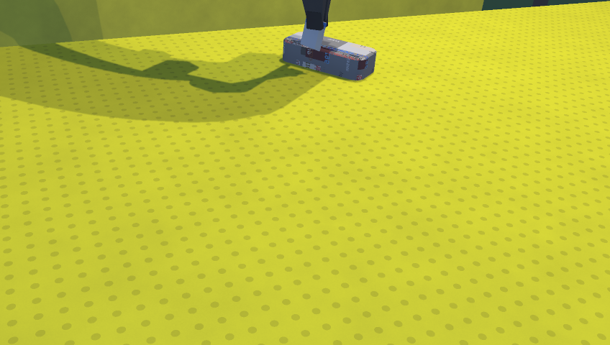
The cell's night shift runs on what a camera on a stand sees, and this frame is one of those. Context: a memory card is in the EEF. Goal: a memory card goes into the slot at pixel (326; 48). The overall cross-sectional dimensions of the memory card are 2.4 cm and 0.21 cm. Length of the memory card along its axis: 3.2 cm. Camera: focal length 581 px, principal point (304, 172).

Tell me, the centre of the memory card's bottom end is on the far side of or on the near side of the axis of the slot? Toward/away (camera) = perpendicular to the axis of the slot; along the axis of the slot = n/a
near side
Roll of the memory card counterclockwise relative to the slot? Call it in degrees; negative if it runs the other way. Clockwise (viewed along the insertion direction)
2
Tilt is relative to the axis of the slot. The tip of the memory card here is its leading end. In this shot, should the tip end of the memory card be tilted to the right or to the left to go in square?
It should be tilted to the right.
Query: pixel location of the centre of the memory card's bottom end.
(310, 47)
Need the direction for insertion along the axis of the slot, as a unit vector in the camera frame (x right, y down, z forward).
[-0.07, 0.85, 0.51]
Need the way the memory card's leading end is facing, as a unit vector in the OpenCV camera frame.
[-0.22, 0.83, 0.51]
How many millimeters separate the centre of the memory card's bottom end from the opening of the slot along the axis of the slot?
3.6 mm
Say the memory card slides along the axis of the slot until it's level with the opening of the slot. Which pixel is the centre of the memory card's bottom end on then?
(309, 50)
